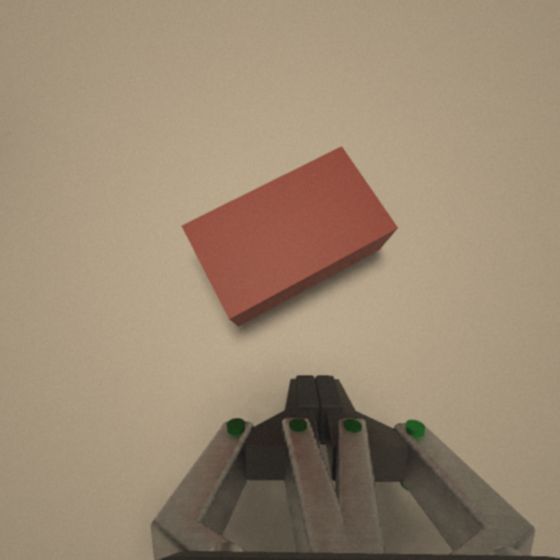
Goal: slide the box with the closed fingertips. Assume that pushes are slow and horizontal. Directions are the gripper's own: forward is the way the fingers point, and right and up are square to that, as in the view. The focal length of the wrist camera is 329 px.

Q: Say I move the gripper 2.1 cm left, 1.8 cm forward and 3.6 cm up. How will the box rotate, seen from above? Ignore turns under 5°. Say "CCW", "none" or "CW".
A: CW

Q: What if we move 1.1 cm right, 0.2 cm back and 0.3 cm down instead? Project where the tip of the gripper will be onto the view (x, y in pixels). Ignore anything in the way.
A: (349, 404)

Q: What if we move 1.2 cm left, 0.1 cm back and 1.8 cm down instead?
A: (277, 440)
